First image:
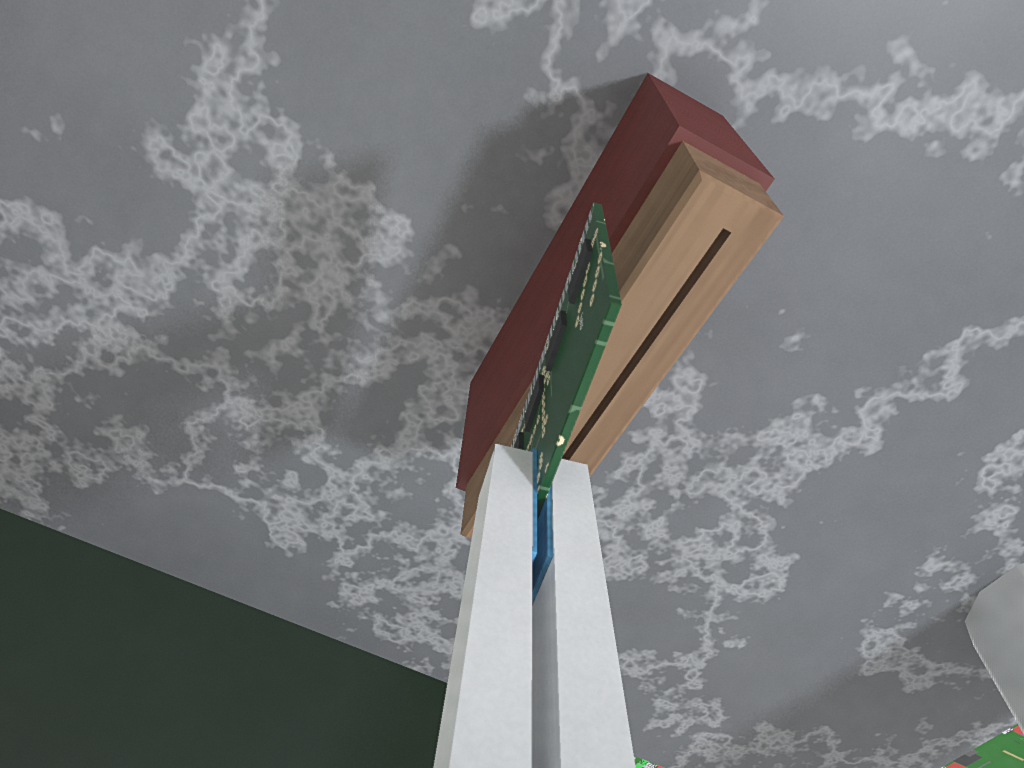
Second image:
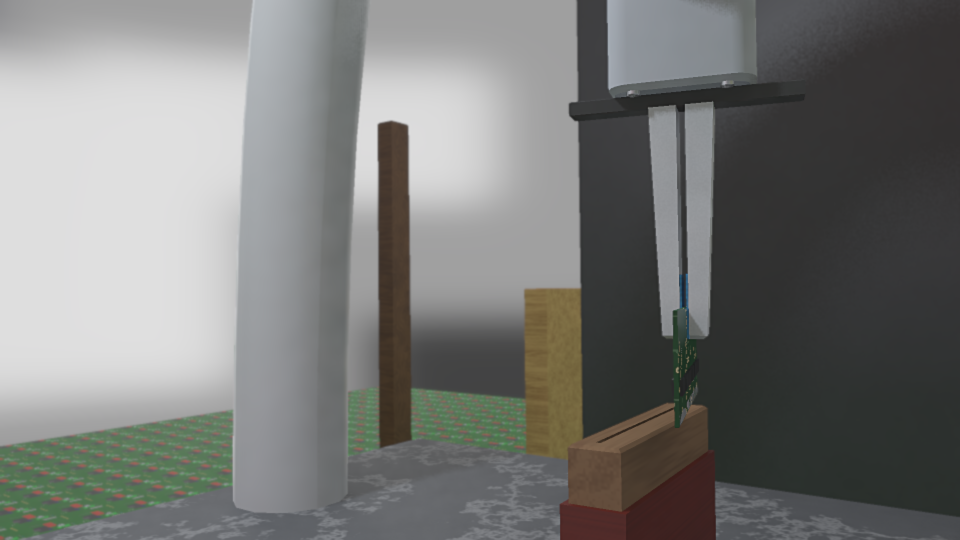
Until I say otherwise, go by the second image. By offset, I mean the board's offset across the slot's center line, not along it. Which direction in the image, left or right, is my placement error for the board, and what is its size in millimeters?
Right, 17.3 mm

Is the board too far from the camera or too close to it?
Too close to the camera, by 1.8 mm.
